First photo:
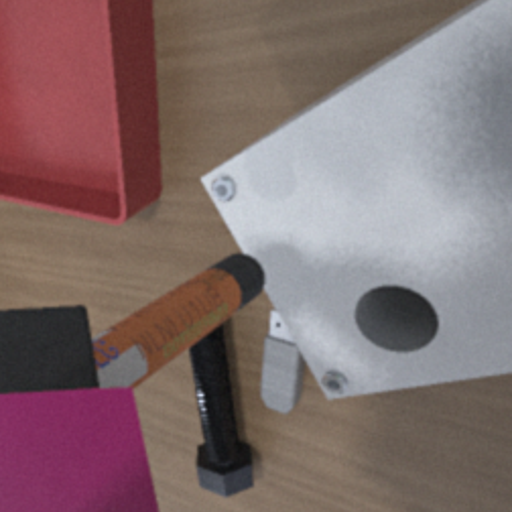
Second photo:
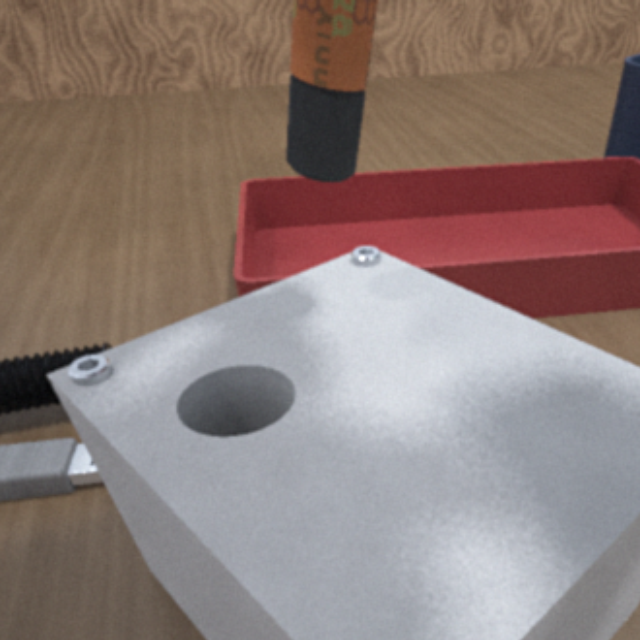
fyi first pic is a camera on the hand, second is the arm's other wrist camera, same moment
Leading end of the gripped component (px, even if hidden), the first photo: (242, 276)
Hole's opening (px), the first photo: (394, 319)
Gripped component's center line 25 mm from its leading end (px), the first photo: (189, 311)
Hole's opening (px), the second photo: (237, 398)
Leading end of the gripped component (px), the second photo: (320, 170)
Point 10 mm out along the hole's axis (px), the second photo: (223, 344)
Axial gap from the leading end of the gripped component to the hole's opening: 24.9 mm
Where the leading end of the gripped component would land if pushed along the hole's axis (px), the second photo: (334, 306)
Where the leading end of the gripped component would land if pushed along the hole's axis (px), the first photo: (293, 231)
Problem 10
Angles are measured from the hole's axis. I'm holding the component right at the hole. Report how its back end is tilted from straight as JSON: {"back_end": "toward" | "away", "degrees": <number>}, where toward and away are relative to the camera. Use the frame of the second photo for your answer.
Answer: {"back_end": "toward", "degrees": 4}
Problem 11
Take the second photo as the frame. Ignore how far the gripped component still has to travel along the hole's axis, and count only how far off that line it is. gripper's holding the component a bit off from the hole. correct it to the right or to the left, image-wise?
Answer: to the left
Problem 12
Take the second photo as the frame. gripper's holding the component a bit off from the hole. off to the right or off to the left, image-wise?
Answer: to the right
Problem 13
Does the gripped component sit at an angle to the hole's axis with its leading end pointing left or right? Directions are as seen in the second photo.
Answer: Left
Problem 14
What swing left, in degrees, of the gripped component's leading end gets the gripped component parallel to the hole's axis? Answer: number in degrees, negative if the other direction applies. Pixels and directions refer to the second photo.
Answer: -11
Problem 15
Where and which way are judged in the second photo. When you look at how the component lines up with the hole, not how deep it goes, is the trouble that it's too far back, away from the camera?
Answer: Yes
